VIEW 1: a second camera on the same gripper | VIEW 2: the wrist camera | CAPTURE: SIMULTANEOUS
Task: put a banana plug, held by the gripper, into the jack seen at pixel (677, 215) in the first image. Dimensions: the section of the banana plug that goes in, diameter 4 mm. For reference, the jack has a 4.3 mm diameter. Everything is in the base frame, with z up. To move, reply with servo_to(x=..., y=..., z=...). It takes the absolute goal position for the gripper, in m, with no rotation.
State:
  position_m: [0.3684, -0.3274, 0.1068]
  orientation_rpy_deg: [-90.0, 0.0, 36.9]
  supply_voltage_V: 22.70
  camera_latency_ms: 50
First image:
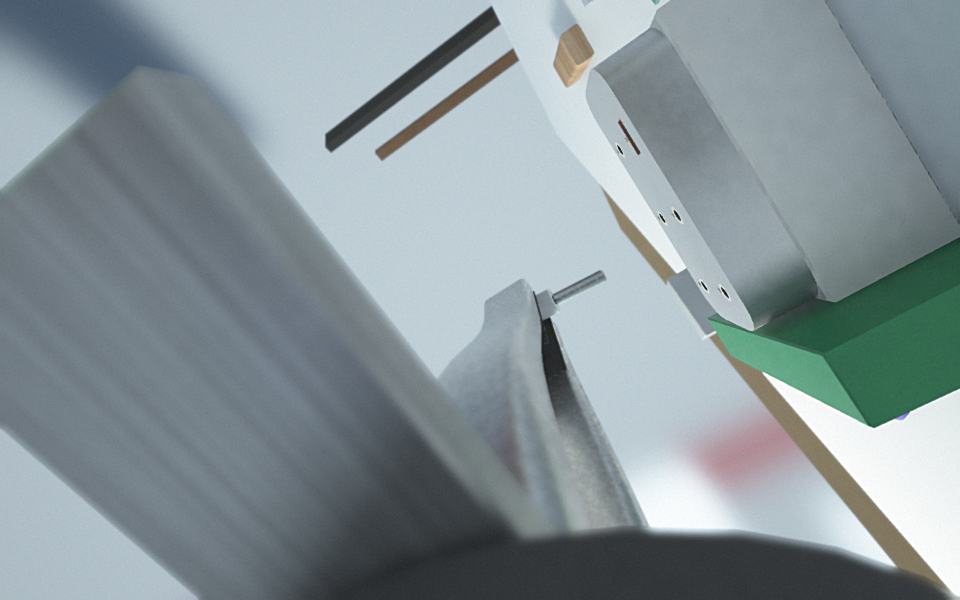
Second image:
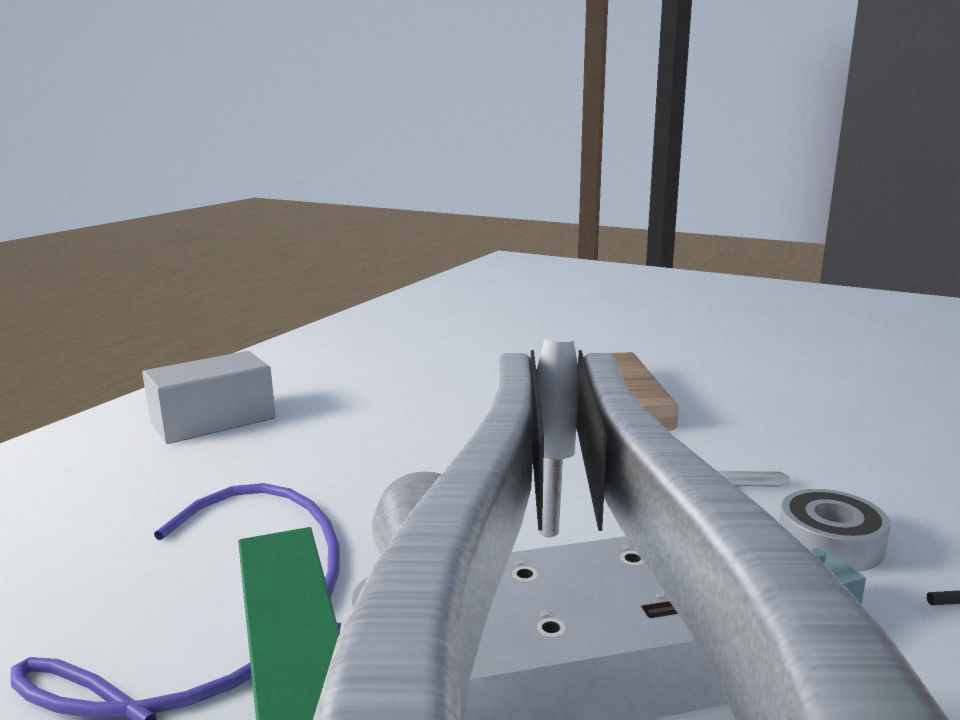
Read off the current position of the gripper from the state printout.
[0.3684, -0.3274, 0.1068]
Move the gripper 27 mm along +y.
servo_to(x=0.3684, y=-0.3004, z=0.1068)
